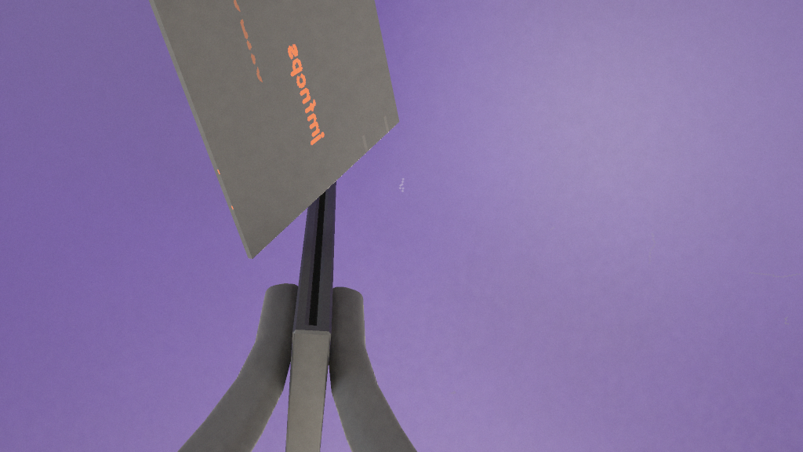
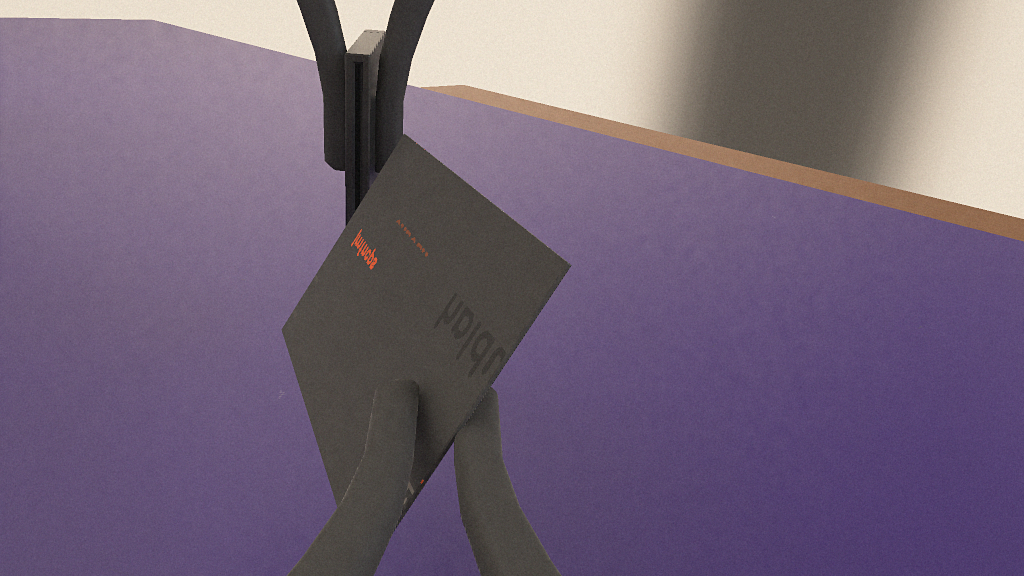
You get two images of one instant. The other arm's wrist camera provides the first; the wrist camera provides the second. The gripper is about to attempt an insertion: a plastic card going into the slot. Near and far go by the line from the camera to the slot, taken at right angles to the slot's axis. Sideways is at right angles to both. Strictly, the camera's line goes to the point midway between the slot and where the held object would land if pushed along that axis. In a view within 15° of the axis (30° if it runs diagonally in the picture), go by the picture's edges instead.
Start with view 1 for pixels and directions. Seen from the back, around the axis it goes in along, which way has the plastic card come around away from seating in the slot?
Clockwise
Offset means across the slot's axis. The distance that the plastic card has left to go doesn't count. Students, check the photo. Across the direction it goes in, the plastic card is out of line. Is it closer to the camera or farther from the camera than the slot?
Farther
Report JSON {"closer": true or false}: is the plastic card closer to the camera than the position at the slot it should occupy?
{"closer": false}
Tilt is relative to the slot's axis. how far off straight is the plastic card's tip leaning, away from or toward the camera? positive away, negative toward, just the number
+3°
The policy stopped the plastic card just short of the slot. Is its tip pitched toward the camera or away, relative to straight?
Its tip is pitched away from the camera.
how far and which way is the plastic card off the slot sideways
2 mm right
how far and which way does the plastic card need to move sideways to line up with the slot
2 mm left
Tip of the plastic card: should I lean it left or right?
Left.
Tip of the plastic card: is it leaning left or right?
Right.
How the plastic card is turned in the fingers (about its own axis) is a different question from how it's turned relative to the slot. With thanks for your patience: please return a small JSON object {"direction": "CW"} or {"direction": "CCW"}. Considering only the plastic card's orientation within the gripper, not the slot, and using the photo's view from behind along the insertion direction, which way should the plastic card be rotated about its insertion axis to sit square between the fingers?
{"direction": "CCW"}
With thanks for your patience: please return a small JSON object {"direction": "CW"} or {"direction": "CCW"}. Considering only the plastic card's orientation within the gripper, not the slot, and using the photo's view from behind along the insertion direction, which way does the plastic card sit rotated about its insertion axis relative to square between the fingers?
{"direction": "CW"}
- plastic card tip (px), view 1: (335, 180)
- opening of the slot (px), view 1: (319, 236)
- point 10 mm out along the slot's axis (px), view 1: (323, 187)
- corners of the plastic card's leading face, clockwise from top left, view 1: (253, 254), (393, 124), (396, 124), (257, 255)
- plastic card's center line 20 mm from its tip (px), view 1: (309, 82)
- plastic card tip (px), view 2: (343, 233)
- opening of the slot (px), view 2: (357, 182)
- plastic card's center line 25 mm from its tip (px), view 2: (367, 271)
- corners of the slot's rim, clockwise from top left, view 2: (354, 69), (360, 69), (359, 284), (354, 283)
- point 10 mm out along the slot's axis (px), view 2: (351, 196)
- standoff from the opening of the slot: 7 mm
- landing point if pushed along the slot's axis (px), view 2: (347, 222)
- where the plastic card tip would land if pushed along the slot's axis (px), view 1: (332, 213)
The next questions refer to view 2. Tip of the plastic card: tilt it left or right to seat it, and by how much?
Right by 16°
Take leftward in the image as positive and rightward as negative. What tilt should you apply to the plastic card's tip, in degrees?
-16°
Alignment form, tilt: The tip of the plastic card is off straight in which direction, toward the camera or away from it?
The tip is off straight by 9° away from the camera.
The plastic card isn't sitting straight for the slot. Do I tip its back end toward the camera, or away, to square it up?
Away
